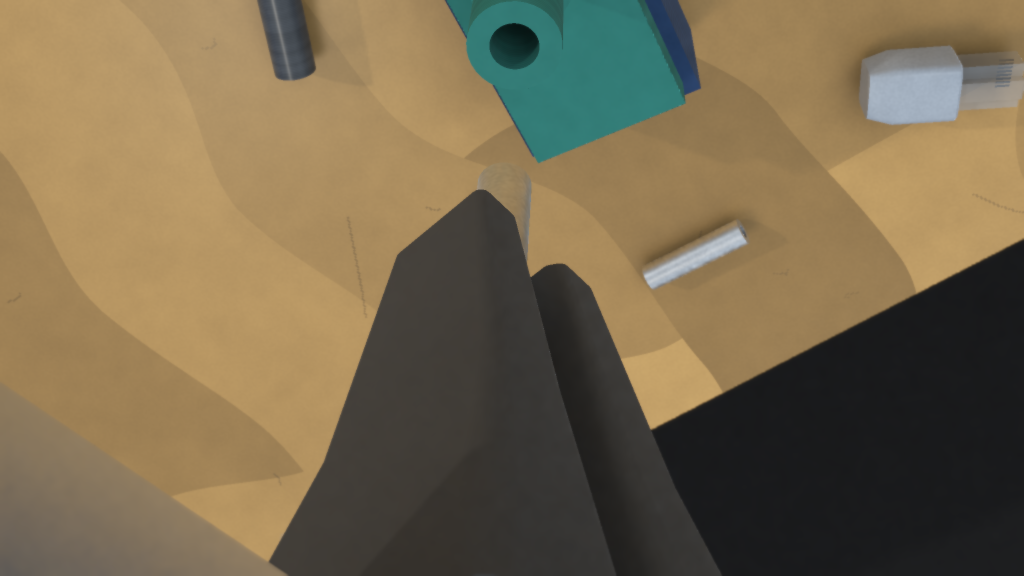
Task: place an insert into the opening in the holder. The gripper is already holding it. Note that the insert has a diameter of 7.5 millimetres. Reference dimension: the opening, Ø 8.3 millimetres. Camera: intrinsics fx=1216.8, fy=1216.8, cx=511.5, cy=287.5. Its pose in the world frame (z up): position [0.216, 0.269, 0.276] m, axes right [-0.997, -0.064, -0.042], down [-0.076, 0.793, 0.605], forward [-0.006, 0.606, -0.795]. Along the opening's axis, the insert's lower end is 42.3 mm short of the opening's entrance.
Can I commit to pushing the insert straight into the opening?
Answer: Yes. It's lined up and straight, so push it straight in.

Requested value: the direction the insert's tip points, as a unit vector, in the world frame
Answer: [0.00, 0.00, -1.00]

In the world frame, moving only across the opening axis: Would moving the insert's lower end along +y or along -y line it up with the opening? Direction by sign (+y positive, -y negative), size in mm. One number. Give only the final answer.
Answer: -0.2

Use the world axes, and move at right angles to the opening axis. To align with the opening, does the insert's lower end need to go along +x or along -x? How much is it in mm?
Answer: +x, 0.4 mm

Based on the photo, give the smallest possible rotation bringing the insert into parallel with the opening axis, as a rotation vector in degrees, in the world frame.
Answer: [0, 0, 0]

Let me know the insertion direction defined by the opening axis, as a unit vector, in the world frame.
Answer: [0.00, 0.00, -1.00]
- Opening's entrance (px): (514, 46)
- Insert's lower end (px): (504, 185)
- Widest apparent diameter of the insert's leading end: 54 px
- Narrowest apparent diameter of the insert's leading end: 46 px
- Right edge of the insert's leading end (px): (531, 188)
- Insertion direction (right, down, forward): [0.04, -0.60, 0.80]
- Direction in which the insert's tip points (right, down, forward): [0.04, -0.60, 0.80]
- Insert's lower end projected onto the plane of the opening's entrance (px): (516, 47)
